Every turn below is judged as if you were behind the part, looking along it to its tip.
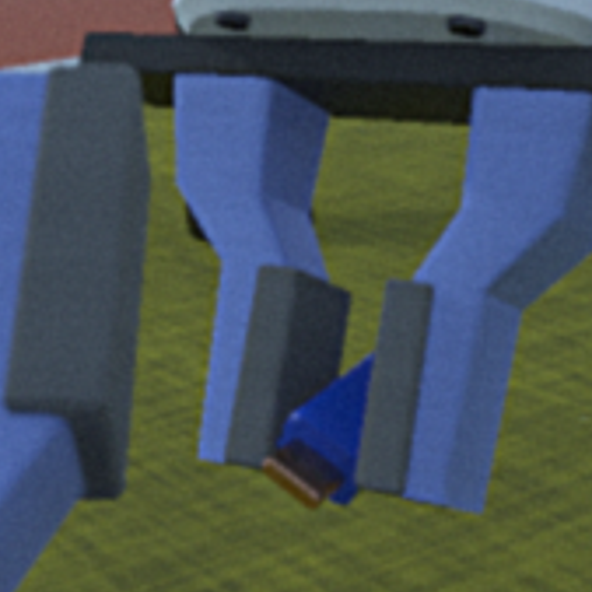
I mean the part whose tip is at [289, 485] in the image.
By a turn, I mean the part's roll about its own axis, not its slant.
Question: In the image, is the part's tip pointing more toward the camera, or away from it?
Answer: toward
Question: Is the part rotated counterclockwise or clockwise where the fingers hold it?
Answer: counterclockwise
